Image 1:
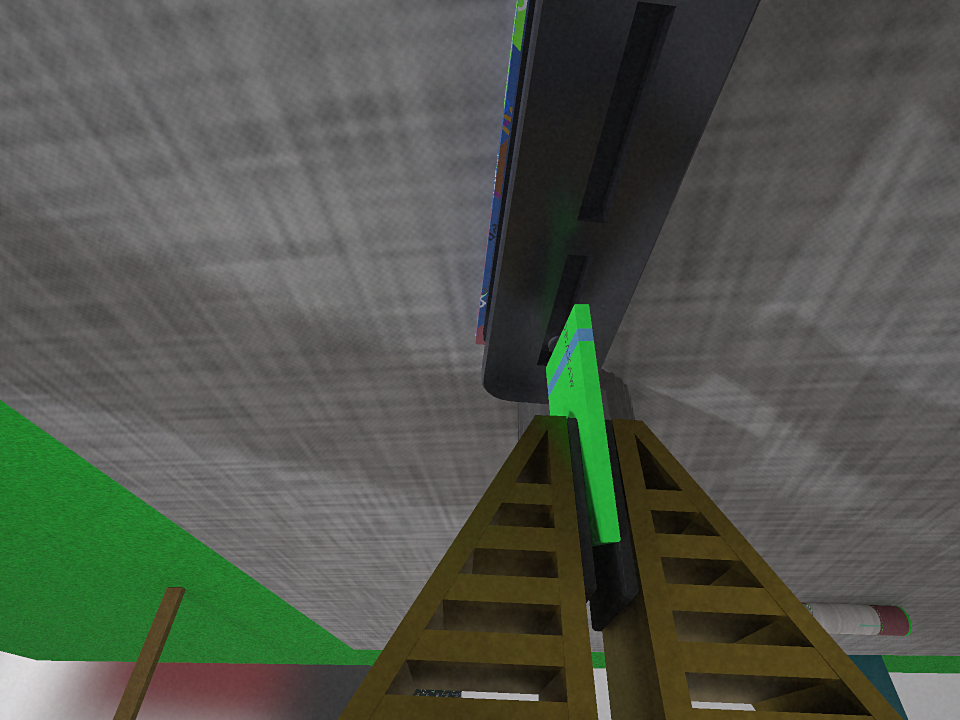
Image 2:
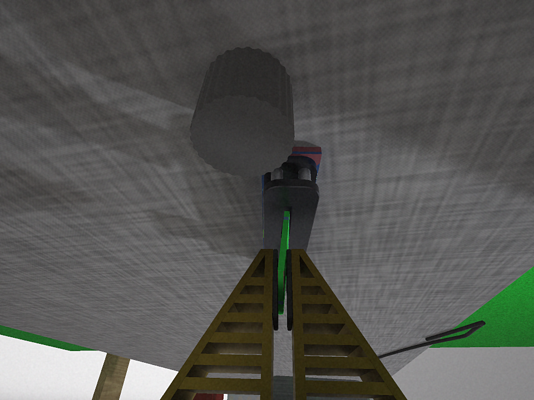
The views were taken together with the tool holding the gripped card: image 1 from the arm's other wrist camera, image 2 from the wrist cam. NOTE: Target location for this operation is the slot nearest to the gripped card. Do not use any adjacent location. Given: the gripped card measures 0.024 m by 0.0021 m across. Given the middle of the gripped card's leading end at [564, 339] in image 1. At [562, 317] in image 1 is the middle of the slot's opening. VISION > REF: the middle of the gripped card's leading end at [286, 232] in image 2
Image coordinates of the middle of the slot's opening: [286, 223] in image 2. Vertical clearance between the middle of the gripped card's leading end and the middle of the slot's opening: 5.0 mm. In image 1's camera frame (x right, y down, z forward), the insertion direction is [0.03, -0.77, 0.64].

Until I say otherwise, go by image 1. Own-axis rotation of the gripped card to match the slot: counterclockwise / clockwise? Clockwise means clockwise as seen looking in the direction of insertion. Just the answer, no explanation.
clockwise
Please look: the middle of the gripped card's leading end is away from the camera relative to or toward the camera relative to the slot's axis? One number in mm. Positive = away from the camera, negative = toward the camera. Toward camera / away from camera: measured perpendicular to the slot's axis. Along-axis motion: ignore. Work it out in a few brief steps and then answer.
Image 1: leading end at [564, 339], slot at [562, 317]
Image 2: leading end at [286, 232], slot at [286, 223]
Let g be the gap along the axis, d the offset away from image 1's camera, and s the offset to the right in image 1
s ≈ 0.0 mm
In image 1 it looks 3.6 mm out along the axis: 0.7 g + 0.71 d = 3.6
In image 2 it looks 4.1 mm out along the axis: 0.84 g - 0.53 d + 0.12 s = 4.1
Solving: g = 5.0 mm, d = 0.2 mm
=> +0.2
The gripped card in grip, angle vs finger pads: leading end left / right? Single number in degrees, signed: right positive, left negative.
-5
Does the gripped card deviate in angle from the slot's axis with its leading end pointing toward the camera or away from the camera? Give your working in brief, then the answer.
If it were straight, the gripped card would be seen about 47° from end-on
It's seen about 66° from end-on
Its tail end leans 66 - 47 = 19° away from the camera, so its leading end points toward the camera
=> toward
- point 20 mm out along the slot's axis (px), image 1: [572, 414]
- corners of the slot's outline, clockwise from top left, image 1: [567, 254], [594, 256], [557, 366], [536, 365]
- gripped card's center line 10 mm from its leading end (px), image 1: [570, 397]
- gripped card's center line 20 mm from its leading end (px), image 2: [283, 267]
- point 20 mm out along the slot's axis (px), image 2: [287, 264]
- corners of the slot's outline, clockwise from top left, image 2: [283, 206], [293, 206], [289, 237], [280, 237]
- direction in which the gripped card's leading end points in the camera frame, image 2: [0.12, -0.58, 0.81]
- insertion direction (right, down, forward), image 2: [0.03, -0.80, 0.60]
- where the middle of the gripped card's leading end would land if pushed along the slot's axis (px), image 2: [286, 223]
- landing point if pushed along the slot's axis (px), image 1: [562, 317]
